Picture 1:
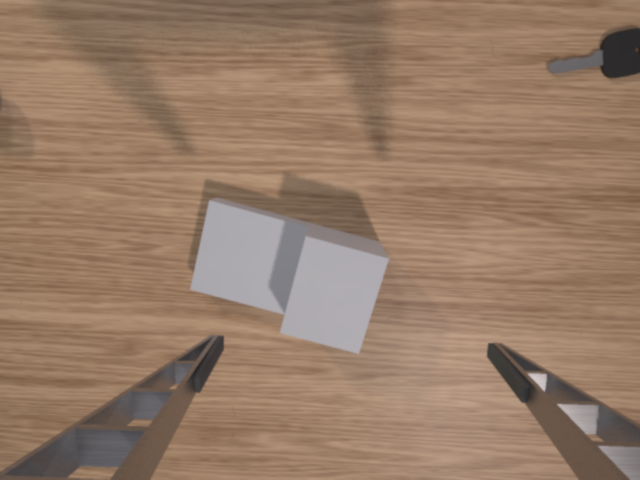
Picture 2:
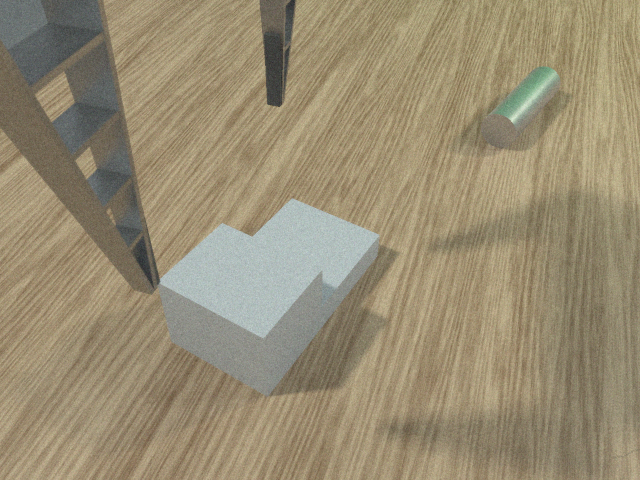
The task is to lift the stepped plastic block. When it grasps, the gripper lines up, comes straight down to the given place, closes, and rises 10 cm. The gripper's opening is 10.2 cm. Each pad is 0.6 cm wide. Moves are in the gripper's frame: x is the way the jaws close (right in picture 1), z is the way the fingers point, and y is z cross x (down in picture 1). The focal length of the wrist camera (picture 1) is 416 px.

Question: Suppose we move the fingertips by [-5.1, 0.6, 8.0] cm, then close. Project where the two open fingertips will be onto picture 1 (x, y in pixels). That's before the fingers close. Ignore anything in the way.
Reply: [173, 288] and [347, 292]

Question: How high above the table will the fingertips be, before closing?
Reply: 2.0 cm

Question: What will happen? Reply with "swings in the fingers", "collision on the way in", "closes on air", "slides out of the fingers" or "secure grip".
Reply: collision on the way in

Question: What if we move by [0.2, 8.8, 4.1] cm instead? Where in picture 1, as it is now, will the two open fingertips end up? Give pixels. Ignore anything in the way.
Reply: [253, 462] and [446, 468]

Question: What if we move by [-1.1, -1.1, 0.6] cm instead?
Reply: [198, 308] and [455, 315]
